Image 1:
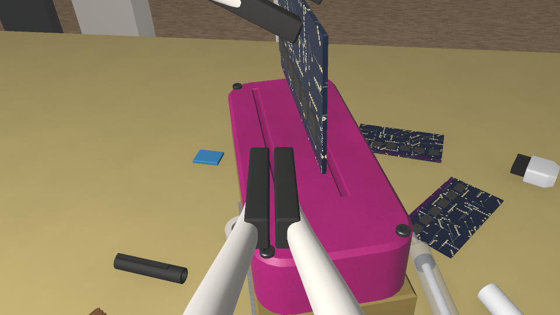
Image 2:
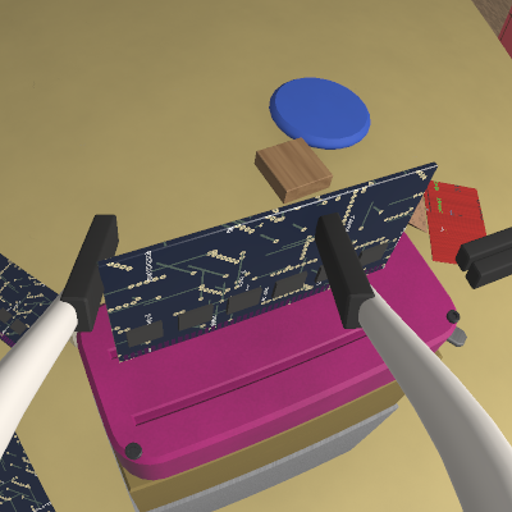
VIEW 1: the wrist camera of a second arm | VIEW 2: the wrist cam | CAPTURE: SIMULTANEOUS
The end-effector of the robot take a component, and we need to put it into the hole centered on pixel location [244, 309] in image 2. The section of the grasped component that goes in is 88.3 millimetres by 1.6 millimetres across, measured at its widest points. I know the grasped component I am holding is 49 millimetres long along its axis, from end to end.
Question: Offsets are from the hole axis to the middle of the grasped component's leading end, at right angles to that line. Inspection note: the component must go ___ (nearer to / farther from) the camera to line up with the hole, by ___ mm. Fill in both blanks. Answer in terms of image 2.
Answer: Farther from, 5.7 mm
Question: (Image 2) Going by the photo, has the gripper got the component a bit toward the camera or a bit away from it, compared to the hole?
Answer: A bit toward the camera, 5.7 mm.
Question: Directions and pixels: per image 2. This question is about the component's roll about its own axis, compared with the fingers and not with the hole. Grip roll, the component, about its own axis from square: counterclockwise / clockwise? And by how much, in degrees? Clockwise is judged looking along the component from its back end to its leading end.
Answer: counterclockwise, 22 degrees
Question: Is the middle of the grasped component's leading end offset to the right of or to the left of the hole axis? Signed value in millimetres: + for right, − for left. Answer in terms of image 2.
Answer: +5.4
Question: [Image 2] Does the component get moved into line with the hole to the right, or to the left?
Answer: left
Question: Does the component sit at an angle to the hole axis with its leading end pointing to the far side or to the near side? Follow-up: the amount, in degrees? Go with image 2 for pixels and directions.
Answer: 0 degrees
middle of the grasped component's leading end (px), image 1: [299, 110]
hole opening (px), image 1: [317, 129]
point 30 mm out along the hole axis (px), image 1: [317, 65]
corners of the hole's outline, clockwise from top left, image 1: [296, 85], [301, 84], [347, 191], [341, 192]
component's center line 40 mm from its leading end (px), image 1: [297, 15]
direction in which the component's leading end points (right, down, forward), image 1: [0.05, 0.81, 0.59]
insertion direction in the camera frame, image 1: [0.05, 0.81, 0.59]
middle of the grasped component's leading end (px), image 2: [261, 311]
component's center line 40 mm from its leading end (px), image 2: [284, 231]
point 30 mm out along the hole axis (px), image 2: [255, 256]
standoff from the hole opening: 11.1 mm
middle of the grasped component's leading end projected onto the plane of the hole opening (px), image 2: [257, 328]
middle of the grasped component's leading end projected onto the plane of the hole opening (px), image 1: [300, 132]
